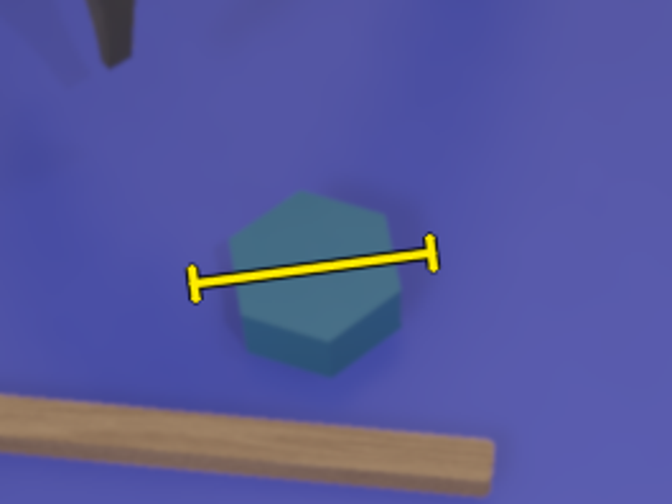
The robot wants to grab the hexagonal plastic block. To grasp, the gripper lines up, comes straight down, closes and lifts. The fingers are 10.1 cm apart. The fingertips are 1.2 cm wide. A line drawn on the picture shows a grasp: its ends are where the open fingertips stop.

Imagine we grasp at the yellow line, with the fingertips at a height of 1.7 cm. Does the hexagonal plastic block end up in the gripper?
Yes
